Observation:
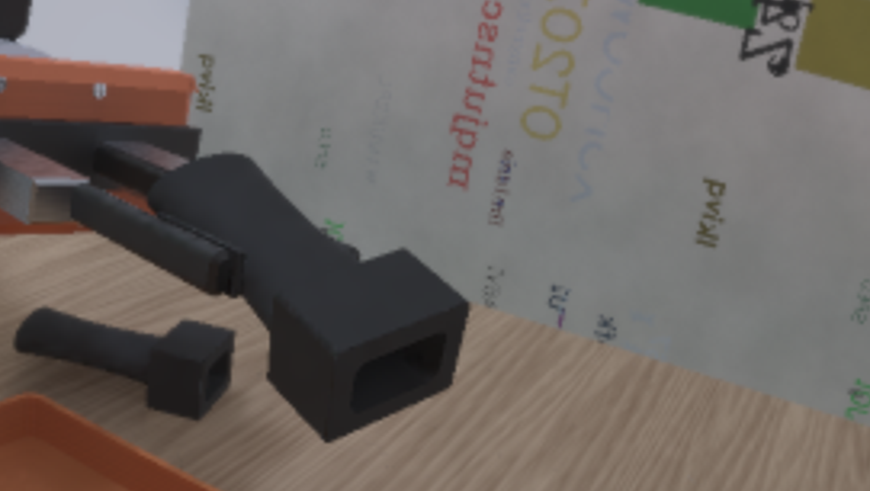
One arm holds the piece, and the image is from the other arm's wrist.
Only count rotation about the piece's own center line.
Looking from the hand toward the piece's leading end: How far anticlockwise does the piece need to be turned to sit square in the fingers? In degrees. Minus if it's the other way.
17

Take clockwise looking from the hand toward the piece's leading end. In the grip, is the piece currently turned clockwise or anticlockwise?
Clockwise

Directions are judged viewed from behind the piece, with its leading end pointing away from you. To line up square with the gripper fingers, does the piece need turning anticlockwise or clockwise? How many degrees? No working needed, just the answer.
Anticlockwise, 17°

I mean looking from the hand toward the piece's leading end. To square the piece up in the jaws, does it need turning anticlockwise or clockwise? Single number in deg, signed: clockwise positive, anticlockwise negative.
-17

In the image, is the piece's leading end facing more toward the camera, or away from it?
Toward
